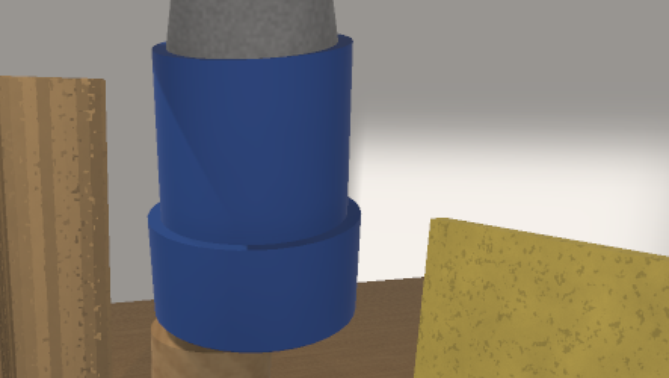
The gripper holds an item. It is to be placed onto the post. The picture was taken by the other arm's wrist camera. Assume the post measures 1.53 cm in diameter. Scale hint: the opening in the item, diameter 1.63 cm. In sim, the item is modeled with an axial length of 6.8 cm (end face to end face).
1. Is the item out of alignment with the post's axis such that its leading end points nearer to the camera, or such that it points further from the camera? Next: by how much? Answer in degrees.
4° further
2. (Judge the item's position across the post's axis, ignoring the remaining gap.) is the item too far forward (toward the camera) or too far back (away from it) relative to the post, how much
too far back, 1.1 mm
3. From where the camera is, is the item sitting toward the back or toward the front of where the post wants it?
back
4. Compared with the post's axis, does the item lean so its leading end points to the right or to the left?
Right
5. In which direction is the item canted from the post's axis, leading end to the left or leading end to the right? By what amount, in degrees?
3° right
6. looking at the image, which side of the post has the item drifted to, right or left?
right
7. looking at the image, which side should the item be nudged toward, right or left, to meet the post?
left
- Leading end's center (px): (254, 306)
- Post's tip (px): (211, 327)
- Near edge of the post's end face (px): (209, 353)
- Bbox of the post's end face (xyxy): [150, 305, 272, 352]
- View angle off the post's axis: 67°
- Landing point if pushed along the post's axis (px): (253, 325)
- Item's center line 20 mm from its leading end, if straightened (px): (260, 141)
